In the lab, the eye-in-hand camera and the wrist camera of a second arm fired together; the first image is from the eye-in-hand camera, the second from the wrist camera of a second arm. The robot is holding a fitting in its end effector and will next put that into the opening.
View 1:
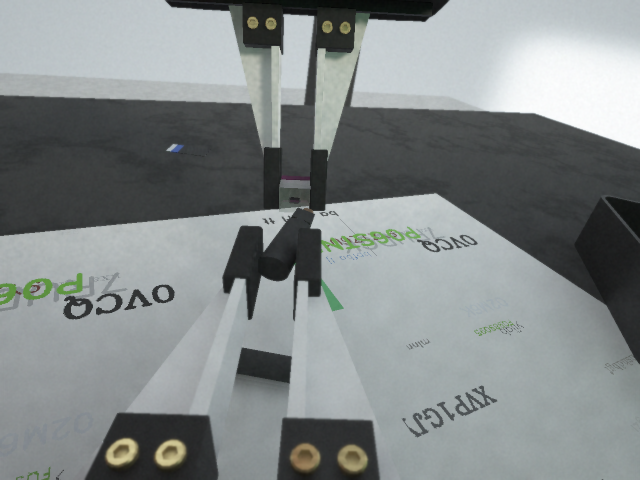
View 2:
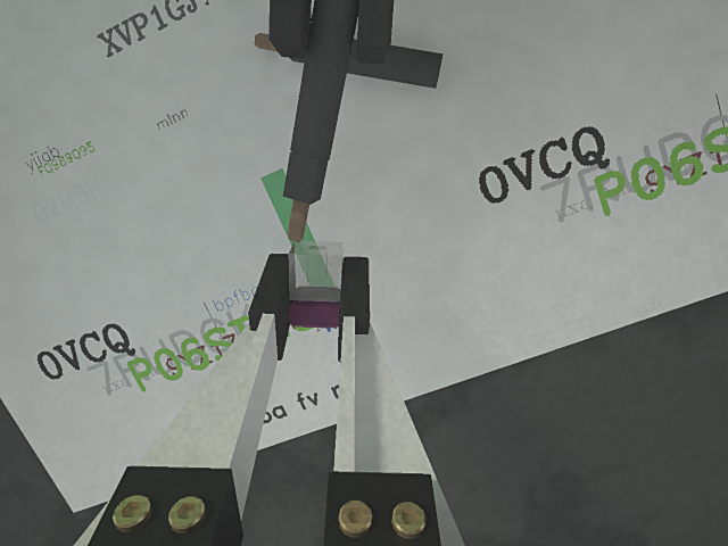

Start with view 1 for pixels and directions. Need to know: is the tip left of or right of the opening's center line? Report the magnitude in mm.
Right, 7.3 mm
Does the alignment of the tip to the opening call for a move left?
Yes
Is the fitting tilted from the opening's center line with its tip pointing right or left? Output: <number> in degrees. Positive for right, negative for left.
10.6
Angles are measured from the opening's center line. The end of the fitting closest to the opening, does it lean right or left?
It leans right.
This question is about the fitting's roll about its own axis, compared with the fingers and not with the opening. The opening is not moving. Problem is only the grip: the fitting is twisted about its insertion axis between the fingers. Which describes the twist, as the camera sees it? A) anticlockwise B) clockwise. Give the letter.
B
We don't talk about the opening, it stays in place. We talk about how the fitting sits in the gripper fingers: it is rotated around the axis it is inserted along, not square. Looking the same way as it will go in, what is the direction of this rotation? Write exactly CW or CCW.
CW
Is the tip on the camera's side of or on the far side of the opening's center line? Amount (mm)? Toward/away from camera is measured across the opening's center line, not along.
Far side, 4.5 mm
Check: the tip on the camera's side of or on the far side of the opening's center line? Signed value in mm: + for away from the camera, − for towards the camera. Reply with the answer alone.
4.5
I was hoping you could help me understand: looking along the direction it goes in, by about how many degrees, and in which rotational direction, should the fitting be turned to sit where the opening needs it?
16.1° counterclockwise
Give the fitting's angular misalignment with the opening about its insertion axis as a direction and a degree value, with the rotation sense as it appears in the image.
clockwise 16.1 deg
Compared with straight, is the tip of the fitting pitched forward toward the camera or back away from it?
The tip is pitched back away from the camera.
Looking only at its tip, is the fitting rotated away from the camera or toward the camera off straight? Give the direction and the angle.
Away from the camera, 2.0°
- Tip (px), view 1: [309, 210]
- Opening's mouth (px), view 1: [294, 200]
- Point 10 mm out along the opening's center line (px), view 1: [293, 207]
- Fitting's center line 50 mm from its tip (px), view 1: [284, 249]
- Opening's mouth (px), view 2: [317, 247]
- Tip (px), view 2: [294, 240]
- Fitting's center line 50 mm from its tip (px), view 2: [326, 61]
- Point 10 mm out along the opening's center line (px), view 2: [317, 214]
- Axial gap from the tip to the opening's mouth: 0.5 mm
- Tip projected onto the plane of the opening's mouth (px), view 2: [294, 241]
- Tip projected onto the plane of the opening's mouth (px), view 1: [309, 210]
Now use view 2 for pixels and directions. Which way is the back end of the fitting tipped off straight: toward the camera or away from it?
The back end is tipped toward the camera.
